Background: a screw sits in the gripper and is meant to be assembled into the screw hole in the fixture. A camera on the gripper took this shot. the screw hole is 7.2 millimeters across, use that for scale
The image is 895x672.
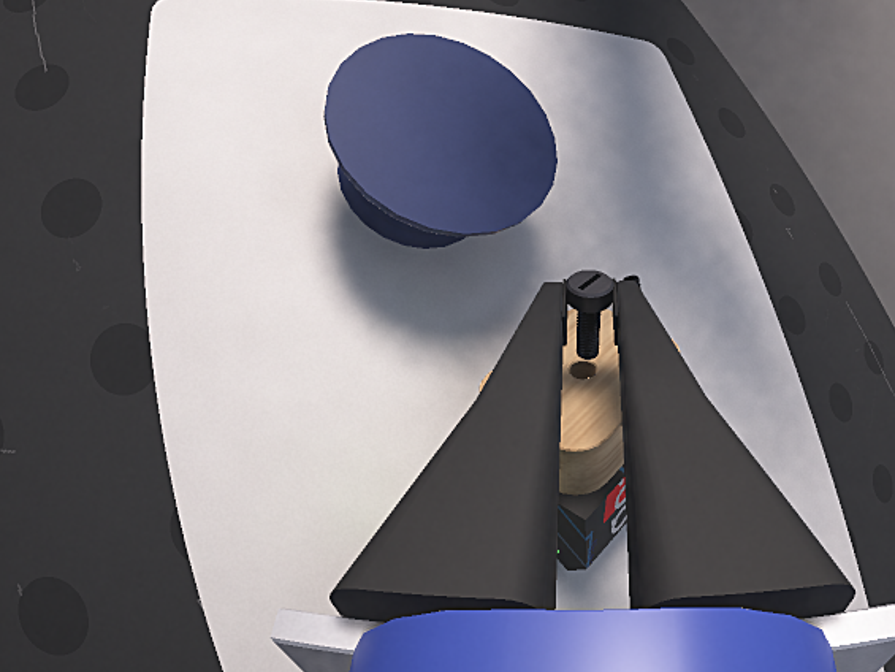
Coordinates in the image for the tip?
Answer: (587, 352)
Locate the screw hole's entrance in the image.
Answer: (582, 368)
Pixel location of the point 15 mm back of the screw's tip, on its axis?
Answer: (589, 306)
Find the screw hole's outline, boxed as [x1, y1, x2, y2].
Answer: [569, 360, 596, 378]
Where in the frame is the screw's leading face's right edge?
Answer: (598, 353)
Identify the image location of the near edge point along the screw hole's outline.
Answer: (583, 378)
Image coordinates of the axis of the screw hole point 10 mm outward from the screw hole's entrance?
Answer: (582, 340)
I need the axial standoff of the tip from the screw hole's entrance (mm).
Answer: 6 mm
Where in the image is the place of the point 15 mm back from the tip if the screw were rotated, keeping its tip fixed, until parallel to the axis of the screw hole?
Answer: (587, 306)
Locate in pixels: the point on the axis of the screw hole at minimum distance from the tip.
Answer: (582, 351)
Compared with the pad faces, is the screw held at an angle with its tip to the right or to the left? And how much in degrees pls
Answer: Left, 2°
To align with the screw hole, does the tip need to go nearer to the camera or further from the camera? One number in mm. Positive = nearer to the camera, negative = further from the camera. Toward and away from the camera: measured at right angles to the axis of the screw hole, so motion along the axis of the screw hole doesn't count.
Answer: 0
